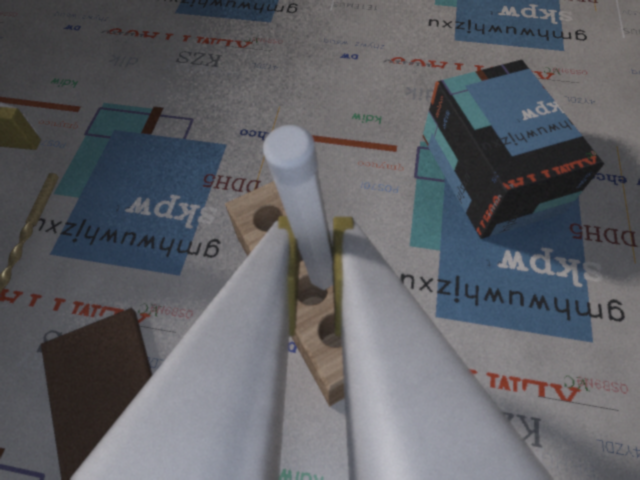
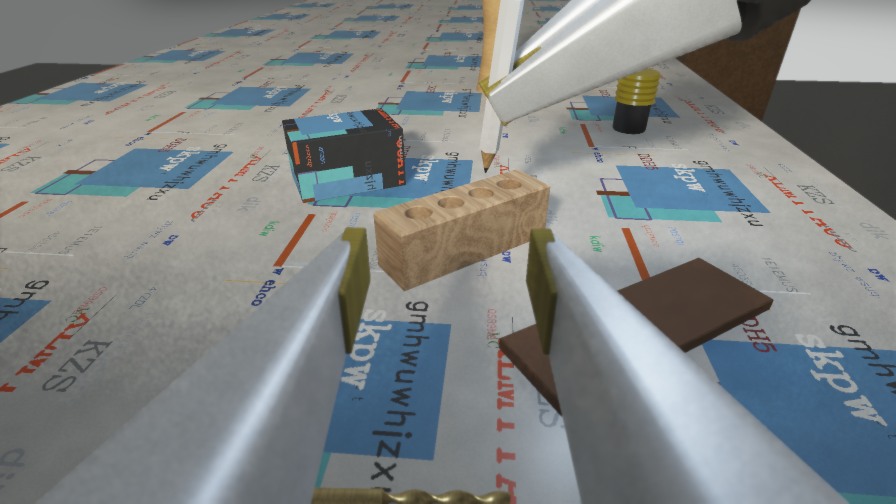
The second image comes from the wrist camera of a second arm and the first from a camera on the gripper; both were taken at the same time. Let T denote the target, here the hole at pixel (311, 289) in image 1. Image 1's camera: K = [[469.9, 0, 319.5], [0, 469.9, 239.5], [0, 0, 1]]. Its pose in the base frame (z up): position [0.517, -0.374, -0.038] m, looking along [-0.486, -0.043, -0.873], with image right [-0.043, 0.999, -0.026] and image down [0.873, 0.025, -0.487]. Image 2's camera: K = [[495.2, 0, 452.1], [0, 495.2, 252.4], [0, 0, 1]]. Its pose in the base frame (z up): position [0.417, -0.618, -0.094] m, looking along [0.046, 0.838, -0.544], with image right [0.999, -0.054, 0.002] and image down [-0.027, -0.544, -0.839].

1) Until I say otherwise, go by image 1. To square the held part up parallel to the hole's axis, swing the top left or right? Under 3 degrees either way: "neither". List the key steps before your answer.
Lower end at (327, 287)
50 mm back along its center line: (312, 231)
If it were straight, that would be at (325, 217)
The difference has a component of 14.1 px left
At about 3.57 px/mm, that's 14.1 / 3.57 = 3.9 mm
Its top leans asin(3.9 / 50) = 4° that way, so its lower end points right
Answer: Right

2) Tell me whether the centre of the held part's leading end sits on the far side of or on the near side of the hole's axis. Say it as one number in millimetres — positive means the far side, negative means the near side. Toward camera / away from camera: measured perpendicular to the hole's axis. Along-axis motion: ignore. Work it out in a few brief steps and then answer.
Image 1: lower end at (327, 287), hole at (311, 289)
Image 2: lower end at (485, 172), hole at (481, 192)
Let g be the gap along the axis, d the offset away from image 1's camera, and s the offset to the right in image 1
s ≈ 6.1 mm
In image 1 it looks 0.0 mm out along the axis: 0.4 g + 0.92 d - 0.04 s = 0.0
In image 2 it looks 10.6 mm out along the axis: 0.9 g - 0.1 d + 0.43 s = 10.6
Solving: g = 8.5 mm, d = -3.4 mm
Answer: -3.4

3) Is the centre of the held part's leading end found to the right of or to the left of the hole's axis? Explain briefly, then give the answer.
Lower end at (327, 287), hole at (311, 289)
Gap along the axis ≈ 8.5 mm
Pushed straight in, it lands at (327, 296)
Its miss has a component of 15.5 px right
Scale that way ≈ 2.55 px/mm
Offset = 15.5 / 2.55 = 6.1 mm
Answer: Right

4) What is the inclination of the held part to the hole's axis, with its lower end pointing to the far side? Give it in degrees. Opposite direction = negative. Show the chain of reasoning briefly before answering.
Lower end at (327, 287)
50 mm back along its center line: (312, 231)
If it were straight, that would be at (325, 217)
The difference has a component of 13.2 px to the near side
At about 3.06 px/mm, that's 13.2 / 3.06 = 4.3 mm
Its top leans asin(4.3 / 50) = 5° that way, so its lower end points to the far side
Answer: 5
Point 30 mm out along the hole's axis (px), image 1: (307, 254)
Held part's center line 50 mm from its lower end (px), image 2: (500, 75)
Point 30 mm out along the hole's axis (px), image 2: (483, 137)
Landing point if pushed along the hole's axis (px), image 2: (484, 187)
